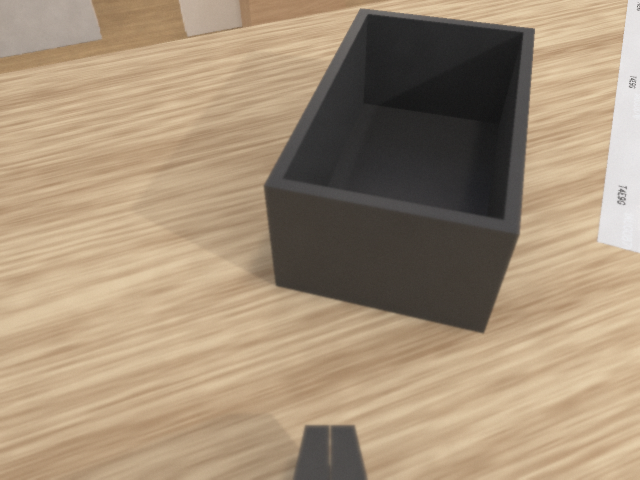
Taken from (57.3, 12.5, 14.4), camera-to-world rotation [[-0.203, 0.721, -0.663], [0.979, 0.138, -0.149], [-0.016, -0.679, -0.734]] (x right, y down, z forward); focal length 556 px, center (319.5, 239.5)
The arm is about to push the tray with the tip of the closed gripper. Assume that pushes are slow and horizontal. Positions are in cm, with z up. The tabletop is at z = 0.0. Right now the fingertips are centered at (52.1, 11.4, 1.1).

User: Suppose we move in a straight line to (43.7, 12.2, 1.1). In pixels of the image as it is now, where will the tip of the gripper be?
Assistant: (398, 217)

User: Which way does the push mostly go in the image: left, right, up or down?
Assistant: up

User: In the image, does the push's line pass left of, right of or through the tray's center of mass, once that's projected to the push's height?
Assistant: Through it

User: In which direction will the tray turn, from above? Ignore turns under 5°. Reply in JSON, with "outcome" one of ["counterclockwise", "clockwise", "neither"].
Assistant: {"outcome": "neither"}
